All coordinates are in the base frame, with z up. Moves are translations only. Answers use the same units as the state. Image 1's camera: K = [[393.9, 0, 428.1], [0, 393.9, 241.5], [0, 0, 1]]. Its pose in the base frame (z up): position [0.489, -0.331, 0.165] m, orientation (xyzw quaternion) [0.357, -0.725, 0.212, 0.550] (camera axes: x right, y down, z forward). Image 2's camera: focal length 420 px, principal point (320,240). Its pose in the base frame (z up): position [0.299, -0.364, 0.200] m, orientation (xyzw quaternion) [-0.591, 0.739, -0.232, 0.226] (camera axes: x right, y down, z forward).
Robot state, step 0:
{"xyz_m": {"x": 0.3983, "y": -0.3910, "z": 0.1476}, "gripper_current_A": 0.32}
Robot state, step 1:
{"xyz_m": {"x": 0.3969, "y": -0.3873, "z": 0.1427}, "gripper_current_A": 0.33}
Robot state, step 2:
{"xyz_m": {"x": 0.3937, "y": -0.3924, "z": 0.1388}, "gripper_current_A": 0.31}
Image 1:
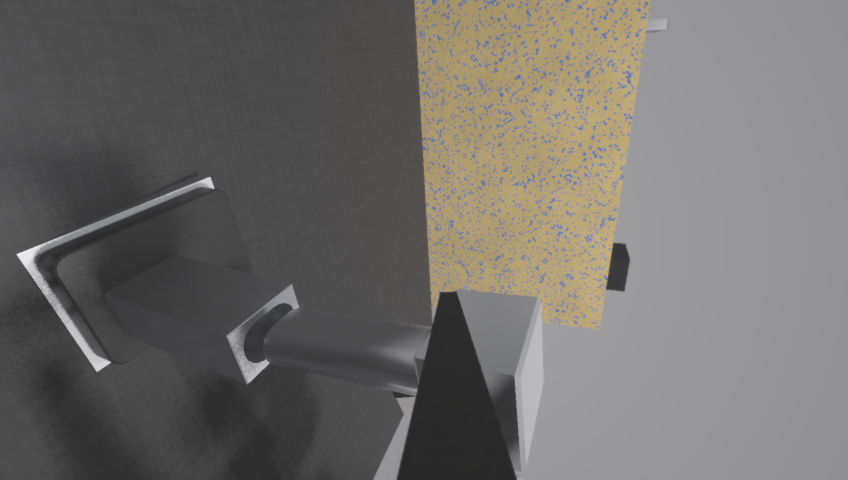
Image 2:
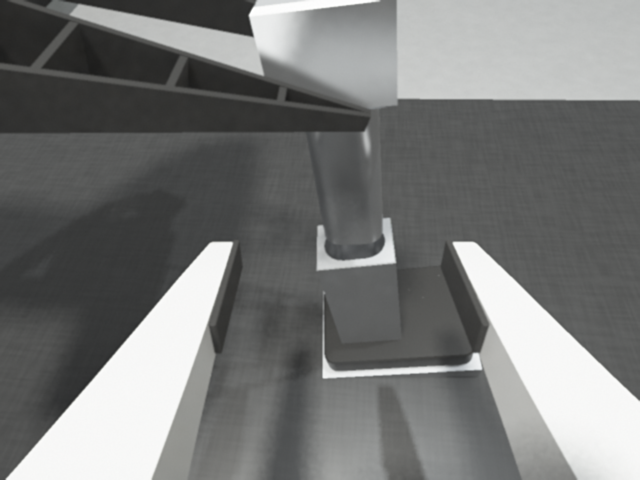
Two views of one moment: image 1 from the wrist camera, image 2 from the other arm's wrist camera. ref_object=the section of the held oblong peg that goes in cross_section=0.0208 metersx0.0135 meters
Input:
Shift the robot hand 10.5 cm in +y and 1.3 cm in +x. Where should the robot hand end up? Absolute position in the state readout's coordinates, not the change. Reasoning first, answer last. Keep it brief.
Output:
Now at {"x": 0.3937, "y": -0.3924, "z": 0.1388}
Move by {"x": 0.0130, "y": 0.1050, "z": 0.0000}
x: 0.3937 + 0.0130 = 0.4067
y: -0.3924 + 0.1050 = -0.2874
z: 0.1388 + 0.0000 = 0.1388
Answer: {"x": 0.4067, "y": -0.2874, "z": 0.1388}

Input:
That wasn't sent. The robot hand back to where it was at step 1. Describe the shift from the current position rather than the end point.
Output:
{"x": 0.0032, "y": 0.0051, "z": 0.0039}

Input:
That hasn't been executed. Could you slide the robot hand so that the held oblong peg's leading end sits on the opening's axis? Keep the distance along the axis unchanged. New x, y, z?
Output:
{"x": 0.3935, "y": -0.3919, "z": 0.1387}

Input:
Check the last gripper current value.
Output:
0.31 A
